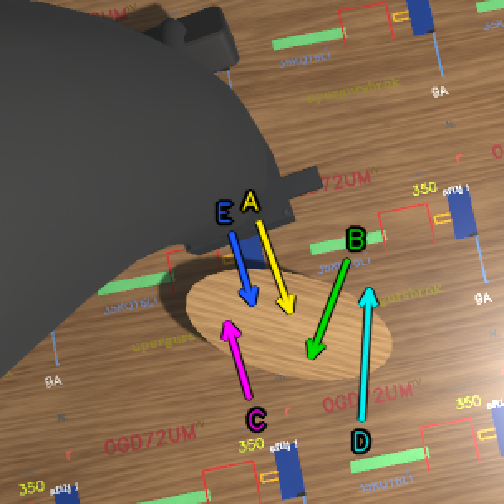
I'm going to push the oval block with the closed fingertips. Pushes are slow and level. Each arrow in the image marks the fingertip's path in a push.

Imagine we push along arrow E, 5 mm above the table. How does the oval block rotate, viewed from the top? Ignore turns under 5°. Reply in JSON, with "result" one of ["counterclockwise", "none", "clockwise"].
{"result": "counterclockwise"}
